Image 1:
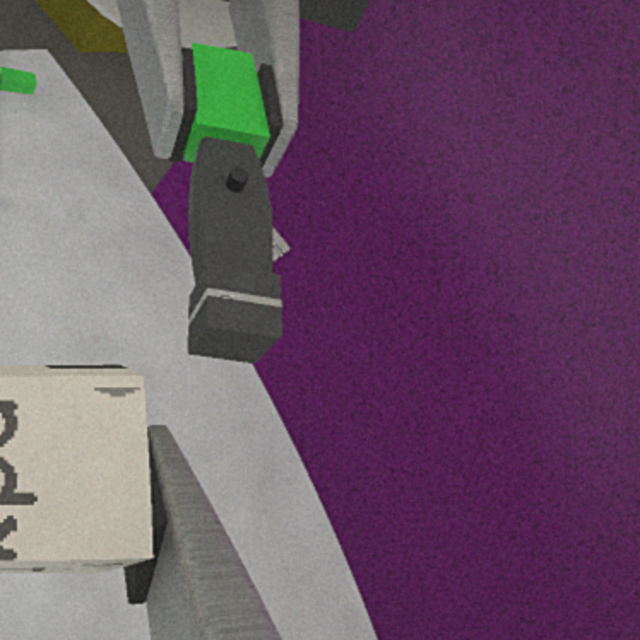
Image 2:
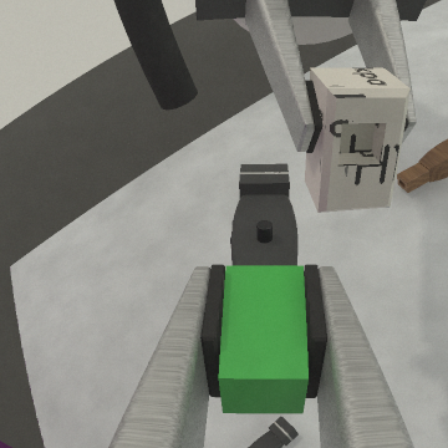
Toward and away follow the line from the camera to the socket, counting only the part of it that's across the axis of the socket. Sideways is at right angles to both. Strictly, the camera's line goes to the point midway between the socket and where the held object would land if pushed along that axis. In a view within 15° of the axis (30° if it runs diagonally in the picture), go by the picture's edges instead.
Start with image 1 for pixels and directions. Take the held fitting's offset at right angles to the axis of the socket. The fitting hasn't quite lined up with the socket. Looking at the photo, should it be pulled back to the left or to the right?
It should be pulled back to the left.
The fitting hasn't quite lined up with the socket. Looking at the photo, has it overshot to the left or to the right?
It has overshot to the right.
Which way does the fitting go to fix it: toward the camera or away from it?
Toward the camera, 11 mm.
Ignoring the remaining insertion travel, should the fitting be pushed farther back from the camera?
No.
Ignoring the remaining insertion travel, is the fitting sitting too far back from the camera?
Yes.
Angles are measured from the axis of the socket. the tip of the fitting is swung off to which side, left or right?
left
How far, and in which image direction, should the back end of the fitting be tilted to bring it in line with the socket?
8° to the left
